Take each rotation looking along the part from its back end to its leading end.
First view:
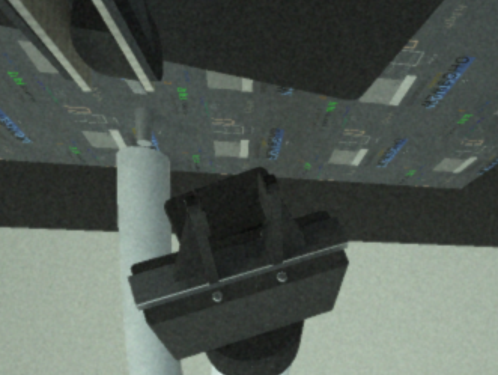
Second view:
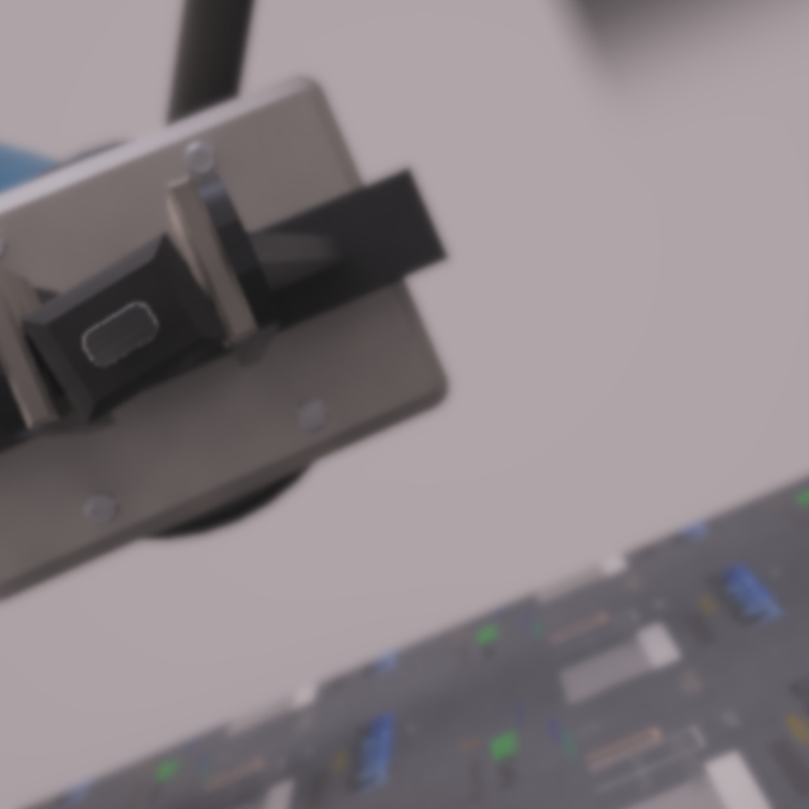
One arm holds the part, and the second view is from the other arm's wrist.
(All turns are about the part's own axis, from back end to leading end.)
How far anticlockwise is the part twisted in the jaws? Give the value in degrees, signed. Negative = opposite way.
-9
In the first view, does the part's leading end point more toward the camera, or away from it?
away
